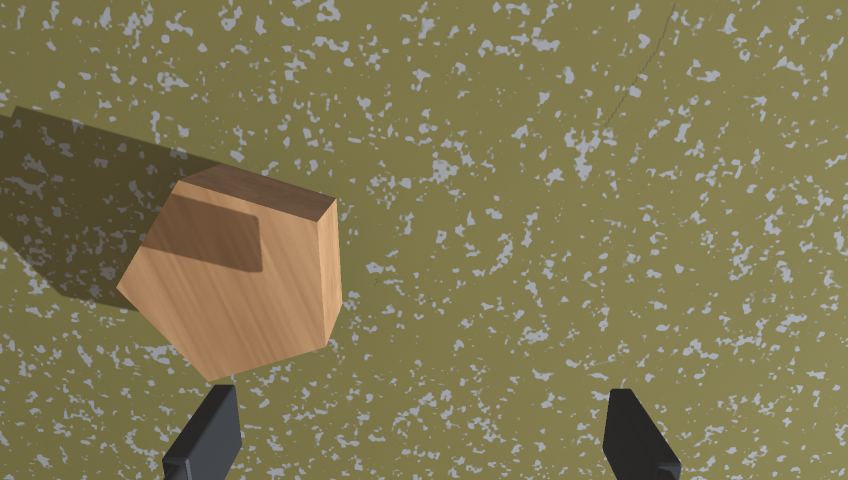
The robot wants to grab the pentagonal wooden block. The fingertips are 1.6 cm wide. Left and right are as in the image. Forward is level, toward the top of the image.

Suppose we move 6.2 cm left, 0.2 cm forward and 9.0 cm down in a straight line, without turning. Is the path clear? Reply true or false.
false
